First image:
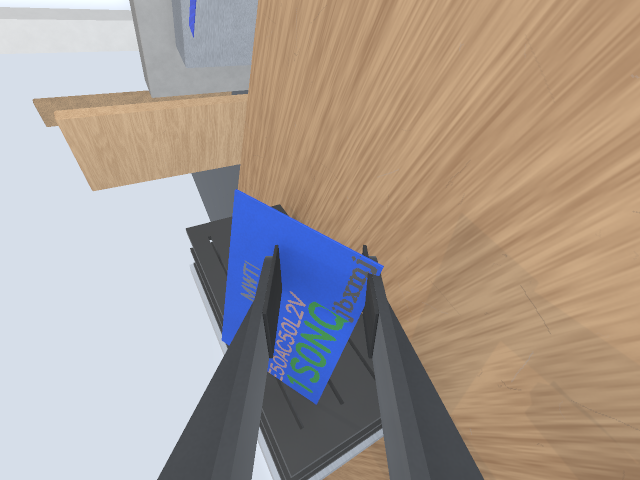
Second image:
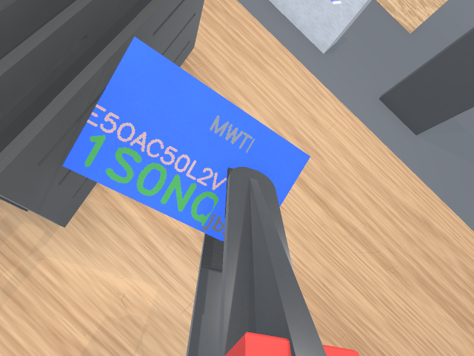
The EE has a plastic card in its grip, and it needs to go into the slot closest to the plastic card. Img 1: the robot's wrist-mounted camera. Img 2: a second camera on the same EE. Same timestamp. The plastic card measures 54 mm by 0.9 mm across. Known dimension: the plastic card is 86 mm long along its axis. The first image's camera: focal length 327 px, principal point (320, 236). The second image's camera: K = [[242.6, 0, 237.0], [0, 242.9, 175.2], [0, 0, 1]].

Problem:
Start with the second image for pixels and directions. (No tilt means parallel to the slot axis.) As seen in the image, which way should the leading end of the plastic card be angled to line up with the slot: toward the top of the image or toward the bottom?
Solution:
bottom
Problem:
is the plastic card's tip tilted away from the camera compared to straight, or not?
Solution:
no
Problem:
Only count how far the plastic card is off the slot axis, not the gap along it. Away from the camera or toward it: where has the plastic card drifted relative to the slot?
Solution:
Toward it
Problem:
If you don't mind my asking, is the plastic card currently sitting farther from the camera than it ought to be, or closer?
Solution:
closer
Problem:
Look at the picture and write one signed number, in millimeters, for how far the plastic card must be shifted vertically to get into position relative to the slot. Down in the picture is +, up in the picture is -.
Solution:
+2.5 mm
